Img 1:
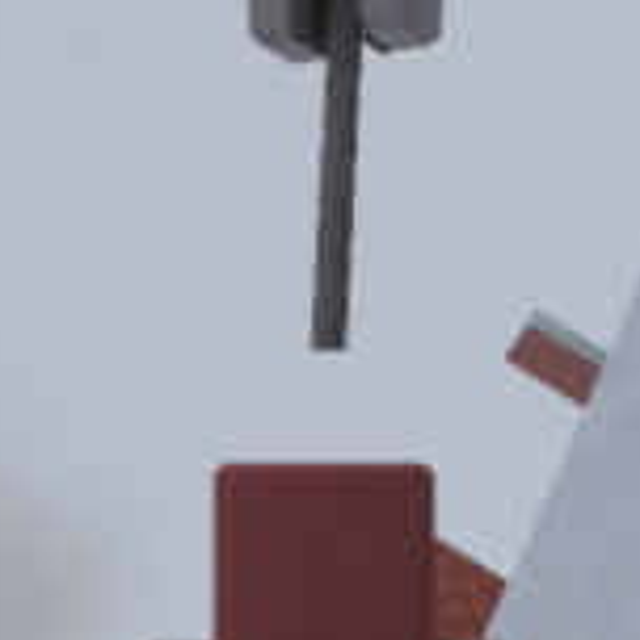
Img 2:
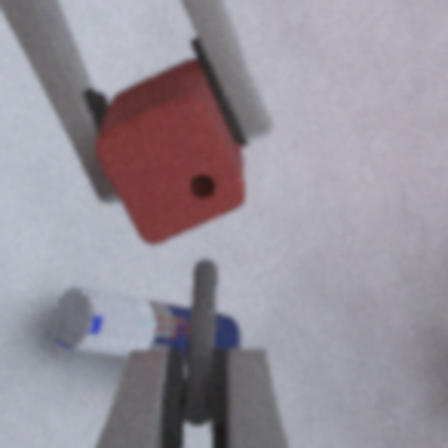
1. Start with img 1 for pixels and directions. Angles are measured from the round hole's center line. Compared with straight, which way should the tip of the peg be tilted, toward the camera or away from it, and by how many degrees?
Away from the camera, 3°
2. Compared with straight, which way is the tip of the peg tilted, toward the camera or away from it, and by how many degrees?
Toward the camera, 3°
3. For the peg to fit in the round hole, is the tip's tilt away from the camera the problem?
No
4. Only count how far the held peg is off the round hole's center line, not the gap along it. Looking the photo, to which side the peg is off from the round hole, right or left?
Right
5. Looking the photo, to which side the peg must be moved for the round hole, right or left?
Left
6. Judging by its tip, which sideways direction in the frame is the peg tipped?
Left
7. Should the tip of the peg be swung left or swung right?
It should be swung right.
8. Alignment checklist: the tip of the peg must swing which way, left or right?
right
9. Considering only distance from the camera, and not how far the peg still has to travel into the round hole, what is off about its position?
It is too far from the camera
